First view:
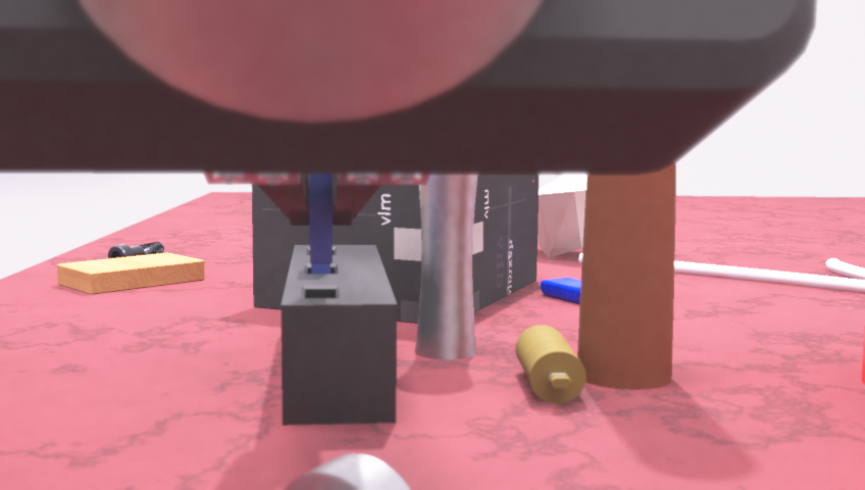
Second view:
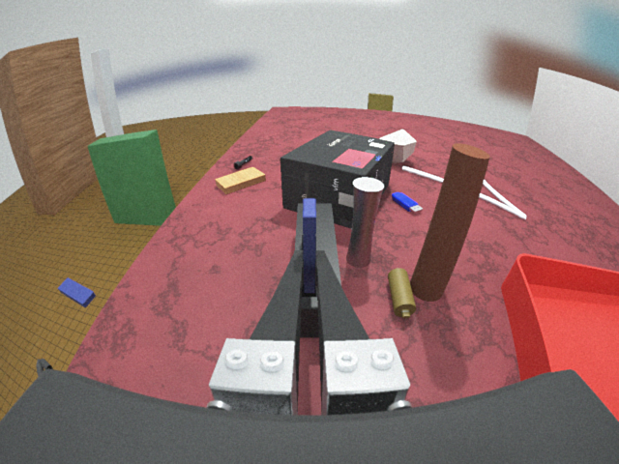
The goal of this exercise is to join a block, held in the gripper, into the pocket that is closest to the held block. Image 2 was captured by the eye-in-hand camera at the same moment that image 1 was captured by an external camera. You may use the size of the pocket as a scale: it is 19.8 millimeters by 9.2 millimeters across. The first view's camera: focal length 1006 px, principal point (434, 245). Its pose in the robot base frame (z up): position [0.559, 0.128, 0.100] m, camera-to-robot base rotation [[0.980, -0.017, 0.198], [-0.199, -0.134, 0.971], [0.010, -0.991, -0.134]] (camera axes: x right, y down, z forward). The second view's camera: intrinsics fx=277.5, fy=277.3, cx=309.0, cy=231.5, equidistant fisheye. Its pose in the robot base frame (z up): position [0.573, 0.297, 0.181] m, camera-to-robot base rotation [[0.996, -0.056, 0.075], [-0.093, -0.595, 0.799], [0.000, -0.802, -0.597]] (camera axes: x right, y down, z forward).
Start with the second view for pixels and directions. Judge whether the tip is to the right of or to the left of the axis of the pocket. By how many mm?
0.4 mm right

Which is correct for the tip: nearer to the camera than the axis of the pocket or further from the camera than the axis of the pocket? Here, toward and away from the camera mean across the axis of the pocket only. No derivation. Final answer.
nearer

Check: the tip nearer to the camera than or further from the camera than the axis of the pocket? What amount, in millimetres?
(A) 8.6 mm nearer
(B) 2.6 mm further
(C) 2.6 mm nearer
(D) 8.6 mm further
A
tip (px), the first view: (321, 259)
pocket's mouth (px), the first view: (320, 291)
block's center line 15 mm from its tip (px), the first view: (321, 206)
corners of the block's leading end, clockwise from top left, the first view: (312, 255), (330, 255), (330, 263), (311, 264)
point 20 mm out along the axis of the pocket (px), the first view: (320, 223)
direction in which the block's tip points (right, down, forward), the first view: [-0.01, 0.99, 0.13]
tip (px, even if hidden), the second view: (309, 282)
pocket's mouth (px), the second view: (308, 284)
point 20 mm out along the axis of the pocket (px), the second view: (308, 262)
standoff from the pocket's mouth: 10.8 mm
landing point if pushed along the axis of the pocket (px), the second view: (309, 294)
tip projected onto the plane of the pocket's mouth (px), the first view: (321, 297)

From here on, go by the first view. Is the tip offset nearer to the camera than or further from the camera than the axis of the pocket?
nearer

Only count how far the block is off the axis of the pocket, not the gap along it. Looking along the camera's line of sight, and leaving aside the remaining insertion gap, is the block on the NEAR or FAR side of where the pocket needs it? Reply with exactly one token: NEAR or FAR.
NEAR
